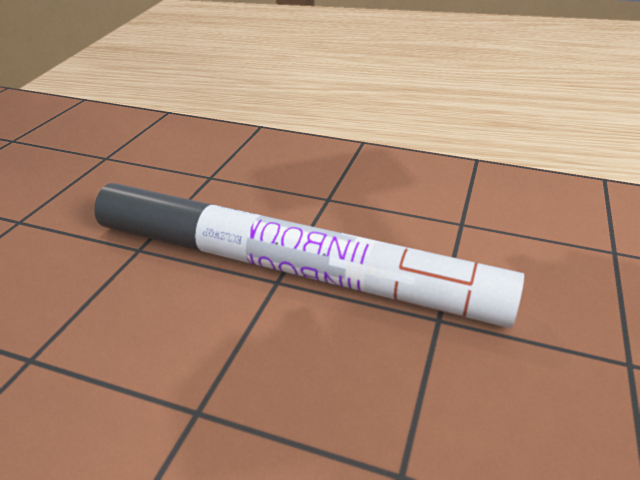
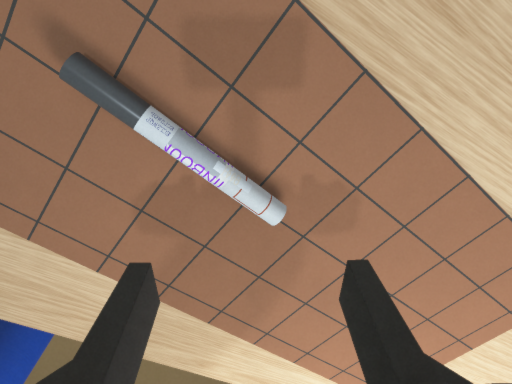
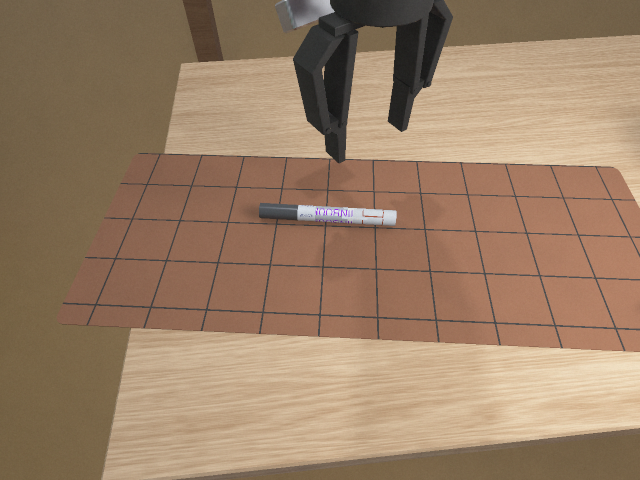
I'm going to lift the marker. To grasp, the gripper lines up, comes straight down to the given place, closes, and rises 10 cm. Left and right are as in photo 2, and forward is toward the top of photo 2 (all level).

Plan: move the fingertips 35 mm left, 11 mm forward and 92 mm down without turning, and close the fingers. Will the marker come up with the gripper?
Yes.

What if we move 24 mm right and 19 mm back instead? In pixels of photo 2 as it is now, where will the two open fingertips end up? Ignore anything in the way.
(230, 318) and (398, 315)

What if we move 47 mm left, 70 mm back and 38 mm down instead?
(111, 321) and (223, 319)
